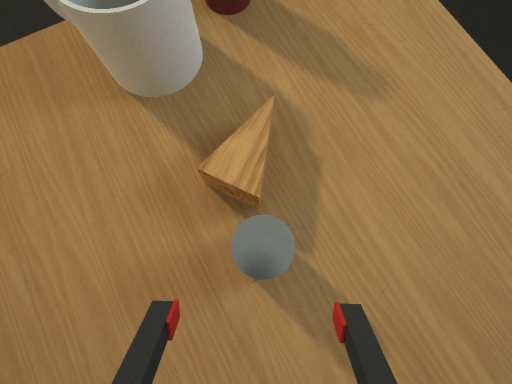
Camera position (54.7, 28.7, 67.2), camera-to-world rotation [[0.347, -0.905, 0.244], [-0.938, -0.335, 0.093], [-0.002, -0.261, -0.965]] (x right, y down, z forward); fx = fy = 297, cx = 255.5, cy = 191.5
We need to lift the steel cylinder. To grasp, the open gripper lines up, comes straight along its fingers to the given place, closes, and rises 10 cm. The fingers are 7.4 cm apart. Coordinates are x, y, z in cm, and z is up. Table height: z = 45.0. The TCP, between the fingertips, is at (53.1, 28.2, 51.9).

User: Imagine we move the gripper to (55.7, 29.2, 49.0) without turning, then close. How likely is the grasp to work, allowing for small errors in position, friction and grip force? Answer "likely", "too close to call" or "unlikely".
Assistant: likely

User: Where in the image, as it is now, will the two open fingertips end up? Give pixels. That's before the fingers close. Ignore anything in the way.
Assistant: (192, 253) and (316, 255)

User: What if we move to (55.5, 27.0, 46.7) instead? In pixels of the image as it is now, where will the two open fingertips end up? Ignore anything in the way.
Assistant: (230, 269) and (341, 271)

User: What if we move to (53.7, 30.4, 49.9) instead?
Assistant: (156, 278) and (288, 280)

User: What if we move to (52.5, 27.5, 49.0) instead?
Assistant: (198, 316) and (328, 318)

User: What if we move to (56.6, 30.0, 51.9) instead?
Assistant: (174, 227) and (317, 229)

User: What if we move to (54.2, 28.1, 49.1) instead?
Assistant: (199, 283) and (326, 285)

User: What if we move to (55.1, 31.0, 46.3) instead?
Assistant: (173, 254) and (280, 256)

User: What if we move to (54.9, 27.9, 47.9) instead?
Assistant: (211, 274) and (329, 275)
